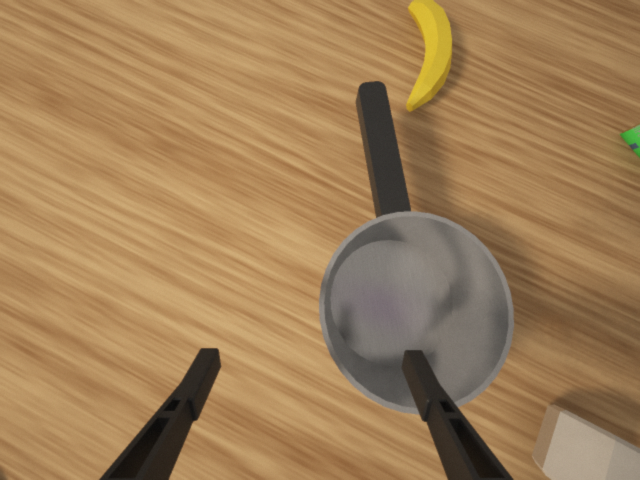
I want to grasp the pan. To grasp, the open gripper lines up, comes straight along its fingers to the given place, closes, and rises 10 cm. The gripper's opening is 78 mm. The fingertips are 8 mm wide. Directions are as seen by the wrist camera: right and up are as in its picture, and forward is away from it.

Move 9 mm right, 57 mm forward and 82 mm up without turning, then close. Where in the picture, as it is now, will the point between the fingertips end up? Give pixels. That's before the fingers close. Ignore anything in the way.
(328, 192)

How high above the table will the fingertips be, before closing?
66 mm

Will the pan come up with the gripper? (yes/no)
no

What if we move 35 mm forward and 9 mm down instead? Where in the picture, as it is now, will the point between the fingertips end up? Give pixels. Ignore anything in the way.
(314, 344)

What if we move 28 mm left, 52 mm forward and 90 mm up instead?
(270, 178)

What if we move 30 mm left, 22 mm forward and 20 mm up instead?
(256, 298)

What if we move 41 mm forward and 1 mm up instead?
(314, 323)

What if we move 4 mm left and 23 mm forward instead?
(305, 337)

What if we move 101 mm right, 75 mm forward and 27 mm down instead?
(452, 345)

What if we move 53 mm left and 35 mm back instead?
(122, 418)

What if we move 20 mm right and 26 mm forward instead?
(350, 335)
